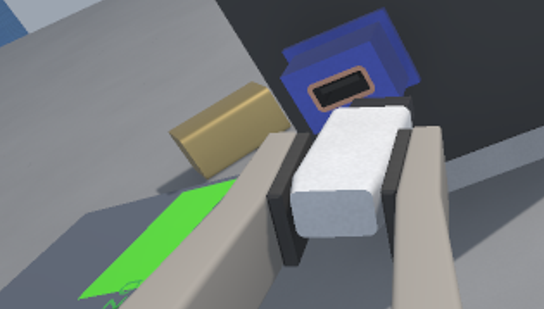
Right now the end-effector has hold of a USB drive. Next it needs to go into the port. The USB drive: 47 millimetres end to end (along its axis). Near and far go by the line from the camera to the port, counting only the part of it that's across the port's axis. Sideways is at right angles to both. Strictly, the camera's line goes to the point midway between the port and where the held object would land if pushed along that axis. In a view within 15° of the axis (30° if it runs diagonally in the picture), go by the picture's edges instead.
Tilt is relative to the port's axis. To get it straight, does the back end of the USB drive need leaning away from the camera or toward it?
Away from the camera
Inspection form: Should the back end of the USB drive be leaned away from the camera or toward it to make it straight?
The back end should be leaned 3° away from the camera.
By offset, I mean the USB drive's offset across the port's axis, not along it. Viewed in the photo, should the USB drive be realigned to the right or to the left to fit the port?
Left
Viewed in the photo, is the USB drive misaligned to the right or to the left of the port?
Right
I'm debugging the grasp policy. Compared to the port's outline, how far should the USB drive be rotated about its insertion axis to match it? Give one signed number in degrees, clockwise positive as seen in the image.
-20°
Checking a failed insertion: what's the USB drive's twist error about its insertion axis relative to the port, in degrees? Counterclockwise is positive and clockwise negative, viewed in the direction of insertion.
-20°
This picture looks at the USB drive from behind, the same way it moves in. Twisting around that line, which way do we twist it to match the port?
Counterclockwise.
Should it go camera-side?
No.
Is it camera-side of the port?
Yes.
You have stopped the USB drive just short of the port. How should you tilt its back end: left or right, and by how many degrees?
Right, 2°
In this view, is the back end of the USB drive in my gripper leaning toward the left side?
Yes
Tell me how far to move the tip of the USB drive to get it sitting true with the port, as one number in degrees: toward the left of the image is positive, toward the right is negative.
2°
